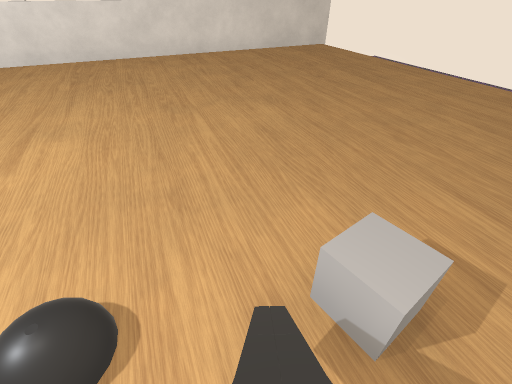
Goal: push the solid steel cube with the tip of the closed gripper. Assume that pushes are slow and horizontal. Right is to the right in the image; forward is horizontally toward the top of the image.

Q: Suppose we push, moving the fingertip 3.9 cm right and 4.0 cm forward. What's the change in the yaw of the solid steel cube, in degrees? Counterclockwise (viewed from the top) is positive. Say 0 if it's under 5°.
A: -30
